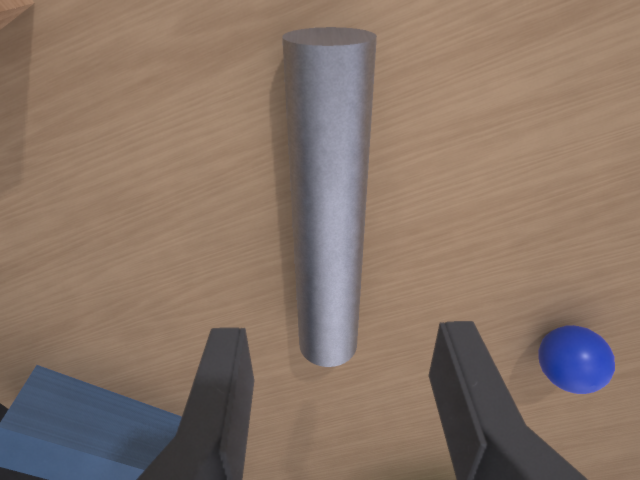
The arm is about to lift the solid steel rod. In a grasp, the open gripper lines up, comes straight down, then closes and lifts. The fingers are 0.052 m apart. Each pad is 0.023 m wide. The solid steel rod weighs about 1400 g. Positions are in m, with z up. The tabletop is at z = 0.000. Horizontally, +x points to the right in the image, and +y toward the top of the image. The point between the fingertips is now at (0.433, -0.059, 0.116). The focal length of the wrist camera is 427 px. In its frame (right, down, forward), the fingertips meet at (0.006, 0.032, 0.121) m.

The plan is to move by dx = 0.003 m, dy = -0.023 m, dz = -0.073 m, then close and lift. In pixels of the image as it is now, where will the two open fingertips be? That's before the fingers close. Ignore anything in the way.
(279, 258) and (394, 255)

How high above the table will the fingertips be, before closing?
0.044 m

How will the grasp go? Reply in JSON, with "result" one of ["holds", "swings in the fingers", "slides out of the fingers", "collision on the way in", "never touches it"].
{"result": "never touches it"}

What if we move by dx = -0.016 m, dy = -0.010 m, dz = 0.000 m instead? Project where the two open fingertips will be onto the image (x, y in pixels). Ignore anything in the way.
(198, 377) and (373, 372)
